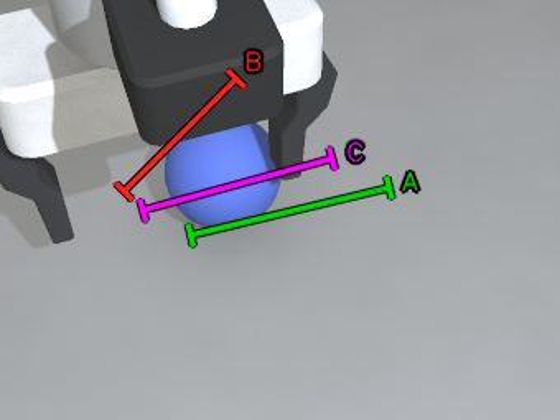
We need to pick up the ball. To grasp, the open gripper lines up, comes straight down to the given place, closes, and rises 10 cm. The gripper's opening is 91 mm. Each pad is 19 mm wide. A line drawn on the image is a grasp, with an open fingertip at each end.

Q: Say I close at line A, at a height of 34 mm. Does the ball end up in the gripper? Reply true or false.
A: false
